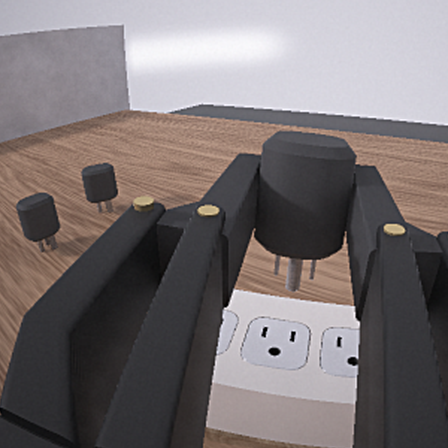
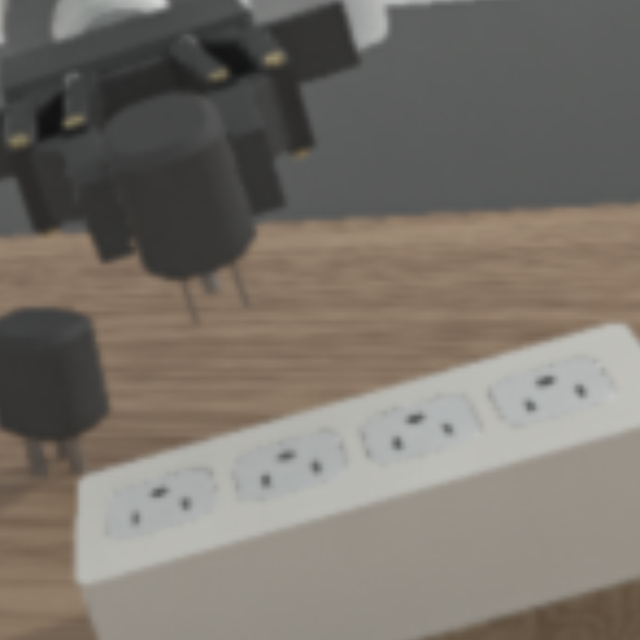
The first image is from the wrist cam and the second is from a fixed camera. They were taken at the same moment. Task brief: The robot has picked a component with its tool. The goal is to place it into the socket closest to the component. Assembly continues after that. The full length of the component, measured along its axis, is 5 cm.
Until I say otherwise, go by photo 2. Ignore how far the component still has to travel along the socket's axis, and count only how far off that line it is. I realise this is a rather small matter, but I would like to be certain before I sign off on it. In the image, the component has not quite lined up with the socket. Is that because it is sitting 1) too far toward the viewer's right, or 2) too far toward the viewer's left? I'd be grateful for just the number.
2

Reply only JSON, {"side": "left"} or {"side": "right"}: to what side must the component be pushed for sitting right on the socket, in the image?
{"side": "right"}

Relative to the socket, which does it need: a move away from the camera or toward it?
toward

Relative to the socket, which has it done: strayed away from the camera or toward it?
away

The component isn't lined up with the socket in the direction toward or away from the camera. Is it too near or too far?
Too far

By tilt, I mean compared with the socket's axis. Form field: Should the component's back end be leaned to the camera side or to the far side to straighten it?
The back end should be leaned 8° to the far side.

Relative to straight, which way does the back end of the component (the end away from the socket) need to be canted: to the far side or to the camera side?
Far side

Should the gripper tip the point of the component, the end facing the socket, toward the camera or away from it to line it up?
Toward the camera
